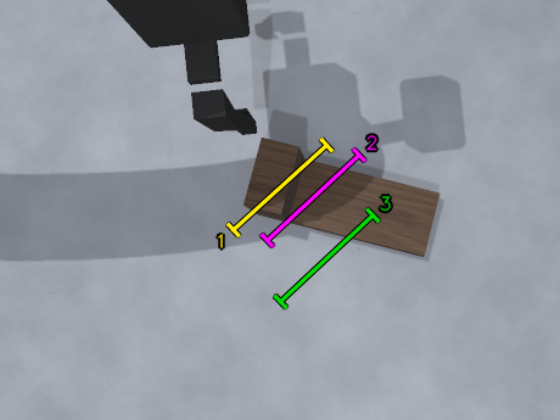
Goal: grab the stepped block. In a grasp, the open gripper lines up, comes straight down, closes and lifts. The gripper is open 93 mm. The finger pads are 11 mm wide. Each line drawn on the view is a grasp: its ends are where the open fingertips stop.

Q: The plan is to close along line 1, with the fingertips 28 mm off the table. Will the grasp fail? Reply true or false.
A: false
